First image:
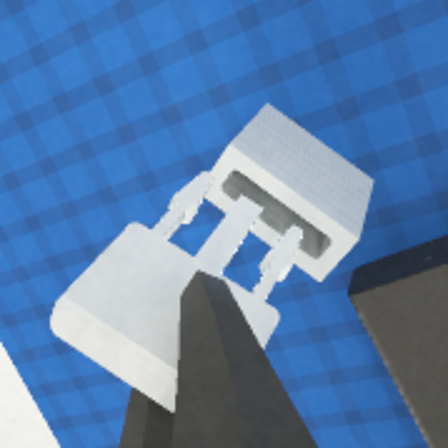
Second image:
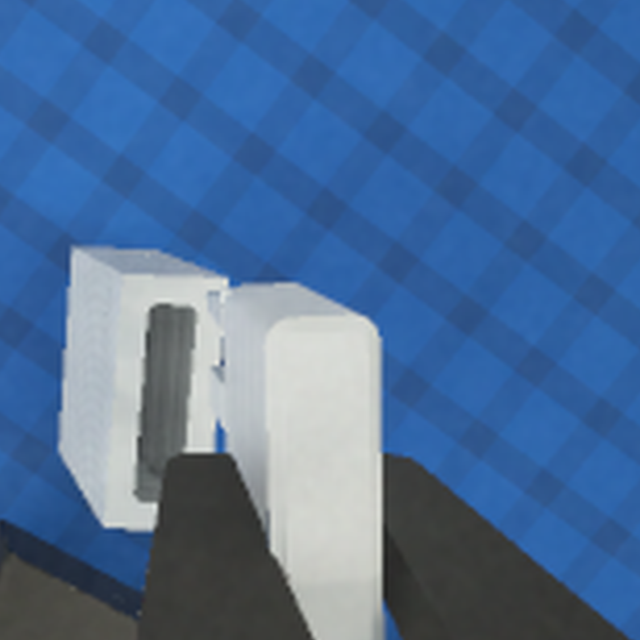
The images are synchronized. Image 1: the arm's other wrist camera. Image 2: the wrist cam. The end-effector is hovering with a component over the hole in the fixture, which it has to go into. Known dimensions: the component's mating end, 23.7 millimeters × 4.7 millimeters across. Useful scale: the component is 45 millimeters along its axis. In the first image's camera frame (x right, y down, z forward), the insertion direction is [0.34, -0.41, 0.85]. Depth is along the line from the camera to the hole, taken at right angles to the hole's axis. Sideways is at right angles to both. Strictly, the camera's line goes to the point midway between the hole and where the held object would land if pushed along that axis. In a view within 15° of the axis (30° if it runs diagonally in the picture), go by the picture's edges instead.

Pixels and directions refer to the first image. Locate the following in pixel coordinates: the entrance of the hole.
[275, 214]
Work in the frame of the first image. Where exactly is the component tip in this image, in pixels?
[248, 209]
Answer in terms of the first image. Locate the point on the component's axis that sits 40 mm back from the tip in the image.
[151, 346]
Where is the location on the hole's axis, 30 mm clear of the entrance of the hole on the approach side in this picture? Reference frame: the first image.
[238, 283]
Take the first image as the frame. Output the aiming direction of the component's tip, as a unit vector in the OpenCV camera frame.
[0.43, -0.51, 0.75]
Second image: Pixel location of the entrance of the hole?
[165, 405]
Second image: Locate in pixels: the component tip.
[231, 385]
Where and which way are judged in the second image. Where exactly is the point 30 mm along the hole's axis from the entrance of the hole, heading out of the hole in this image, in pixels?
[245, 479]
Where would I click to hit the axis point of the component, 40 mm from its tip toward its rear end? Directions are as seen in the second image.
[312, 491]
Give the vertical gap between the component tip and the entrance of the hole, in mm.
13 mm
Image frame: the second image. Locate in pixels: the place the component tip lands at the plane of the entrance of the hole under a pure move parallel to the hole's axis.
[198, 362]
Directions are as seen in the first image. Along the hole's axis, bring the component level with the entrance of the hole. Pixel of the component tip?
[263, 185]
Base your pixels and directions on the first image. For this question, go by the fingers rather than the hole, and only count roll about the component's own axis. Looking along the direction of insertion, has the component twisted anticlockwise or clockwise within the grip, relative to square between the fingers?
anticlockwise
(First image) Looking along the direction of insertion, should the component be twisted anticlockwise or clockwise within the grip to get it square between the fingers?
clockwise
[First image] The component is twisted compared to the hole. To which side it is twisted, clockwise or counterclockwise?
Counterclockwise
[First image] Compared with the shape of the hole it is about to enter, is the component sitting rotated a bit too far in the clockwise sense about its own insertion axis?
No
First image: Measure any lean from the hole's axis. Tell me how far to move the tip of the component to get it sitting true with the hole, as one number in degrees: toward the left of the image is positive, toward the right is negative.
2°
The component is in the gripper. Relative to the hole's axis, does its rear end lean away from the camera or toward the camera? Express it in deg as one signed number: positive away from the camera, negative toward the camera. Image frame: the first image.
+9
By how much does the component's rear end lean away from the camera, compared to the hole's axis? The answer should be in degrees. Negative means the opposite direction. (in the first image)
+9
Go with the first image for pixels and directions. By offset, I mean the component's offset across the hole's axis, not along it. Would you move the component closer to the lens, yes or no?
No
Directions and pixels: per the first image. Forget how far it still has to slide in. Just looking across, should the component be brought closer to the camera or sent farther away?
farther away
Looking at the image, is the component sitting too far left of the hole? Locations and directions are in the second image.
No
